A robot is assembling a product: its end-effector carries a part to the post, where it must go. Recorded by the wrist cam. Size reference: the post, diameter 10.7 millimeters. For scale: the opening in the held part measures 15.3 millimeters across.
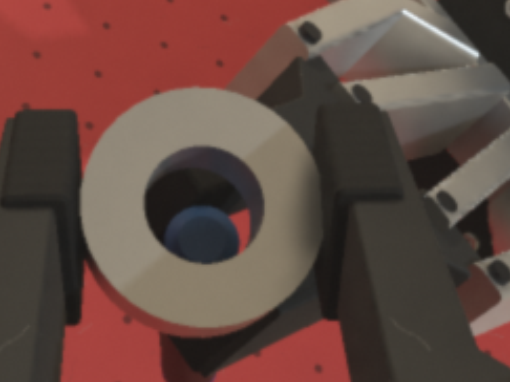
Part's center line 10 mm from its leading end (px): (204, 204)
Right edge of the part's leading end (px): (307, 225)
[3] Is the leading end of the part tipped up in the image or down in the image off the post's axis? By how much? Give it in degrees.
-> Up, 2°
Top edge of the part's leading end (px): (193, 113)
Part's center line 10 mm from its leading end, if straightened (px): (195, 201)
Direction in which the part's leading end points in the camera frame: [-0.11, 0.24, 0.96]
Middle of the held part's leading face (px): (194, 222)
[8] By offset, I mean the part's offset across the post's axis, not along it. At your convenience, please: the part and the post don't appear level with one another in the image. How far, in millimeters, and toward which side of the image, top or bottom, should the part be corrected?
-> Toward the bottom, 0.8 mm
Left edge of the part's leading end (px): (78, 219)
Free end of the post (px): (202, 238)
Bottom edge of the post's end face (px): (202, 262)
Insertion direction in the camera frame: [0.00, 0.27, 0.96]
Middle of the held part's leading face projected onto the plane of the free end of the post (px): (193, 233)
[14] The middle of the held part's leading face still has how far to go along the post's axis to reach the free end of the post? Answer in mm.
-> Hard to tell from nearly end-on: probably 0 to 10 mm. A side view would help.
